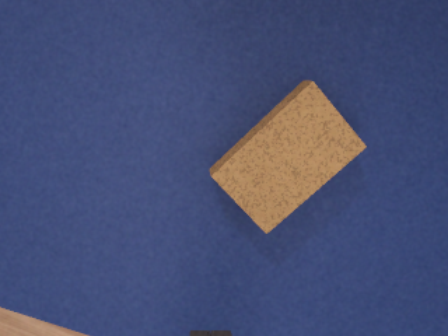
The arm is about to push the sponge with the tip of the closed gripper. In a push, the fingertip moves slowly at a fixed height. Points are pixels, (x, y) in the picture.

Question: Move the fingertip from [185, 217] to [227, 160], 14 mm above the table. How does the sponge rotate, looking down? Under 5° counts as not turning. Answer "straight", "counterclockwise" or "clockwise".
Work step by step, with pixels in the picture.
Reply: In the picture, it goes mostly up.
The center of mass is at [284, 158].
The push's line passes left of the center of mass.
Pushing up, left of the center of mass, turns it clockwise.
Answer: clockwise
